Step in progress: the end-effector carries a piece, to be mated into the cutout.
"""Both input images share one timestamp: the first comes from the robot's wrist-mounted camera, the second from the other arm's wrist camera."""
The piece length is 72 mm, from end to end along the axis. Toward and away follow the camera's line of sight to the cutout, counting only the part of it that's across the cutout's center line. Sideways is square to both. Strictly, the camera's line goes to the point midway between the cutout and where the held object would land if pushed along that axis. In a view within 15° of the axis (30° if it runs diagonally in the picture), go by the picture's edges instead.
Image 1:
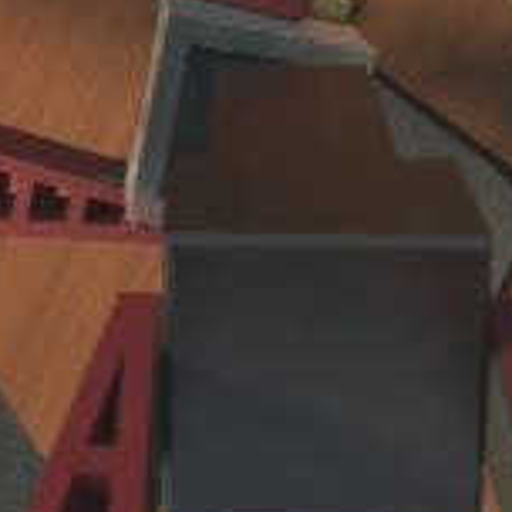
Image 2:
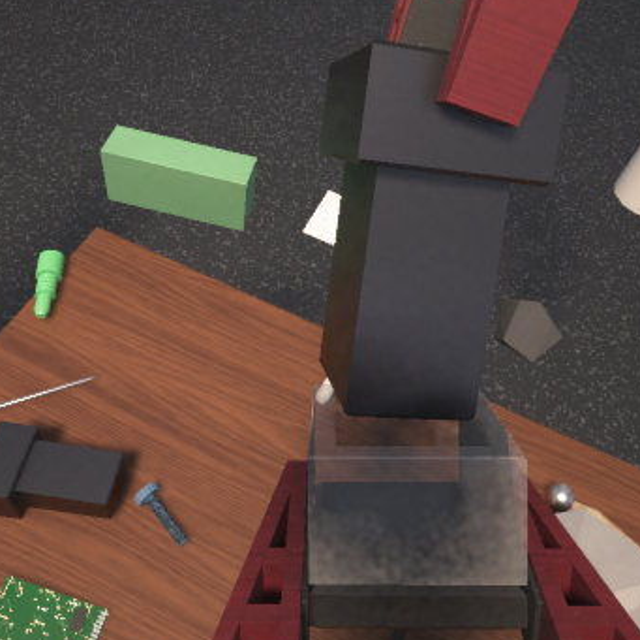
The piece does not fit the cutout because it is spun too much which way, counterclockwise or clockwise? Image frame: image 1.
counterclockwise
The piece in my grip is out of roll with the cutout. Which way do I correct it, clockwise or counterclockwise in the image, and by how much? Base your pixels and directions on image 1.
Clockwise, by 12°.
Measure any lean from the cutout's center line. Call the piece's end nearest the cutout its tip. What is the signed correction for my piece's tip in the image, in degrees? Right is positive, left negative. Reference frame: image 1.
-7°
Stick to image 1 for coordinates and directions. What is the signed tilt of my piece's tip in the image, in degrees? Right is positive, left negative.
7°
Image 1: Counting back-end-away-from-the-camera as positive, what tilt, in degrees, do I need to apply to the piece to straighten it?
-5 degrees
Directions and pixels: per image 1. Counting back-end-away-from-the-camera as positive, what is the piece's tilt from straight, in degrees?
5 degrees
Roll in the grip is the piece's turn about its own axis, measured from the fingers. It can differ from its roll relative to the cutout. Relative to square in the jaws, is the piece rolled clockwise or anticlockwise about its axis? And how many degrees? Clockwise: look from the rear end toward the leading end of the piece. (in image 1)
0 deg
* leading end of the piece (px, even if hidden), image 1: (287, 134)
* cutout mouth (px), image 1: (252, 136)
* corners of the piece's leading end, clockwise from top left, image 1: (218, 67), (358, 68), (355, 199), (218, 198)
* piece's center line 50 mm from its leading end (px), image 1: (309, 287)
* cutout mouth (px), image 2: (404, 414)
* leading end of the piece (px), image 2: (390, 392)
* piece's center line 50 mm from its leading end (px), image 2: (421, 168)
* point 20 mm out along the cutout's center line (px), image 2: (403, 320)
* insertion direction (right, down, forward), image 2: [0.01, 1.00, 0.03]
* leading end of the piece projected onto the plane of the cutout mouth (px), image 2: (390, 404)
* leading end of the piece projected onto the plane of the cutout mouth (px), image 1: (285, 129)
